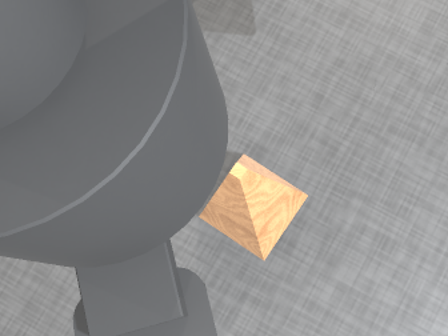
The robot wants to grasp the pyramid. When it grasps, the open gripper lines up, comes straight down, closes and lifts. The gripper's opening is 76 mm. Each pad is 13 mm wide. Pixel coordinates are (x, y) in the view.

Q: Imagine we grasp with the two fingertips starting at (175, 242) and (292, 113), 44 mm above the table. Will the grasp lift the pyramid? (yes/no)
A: yes
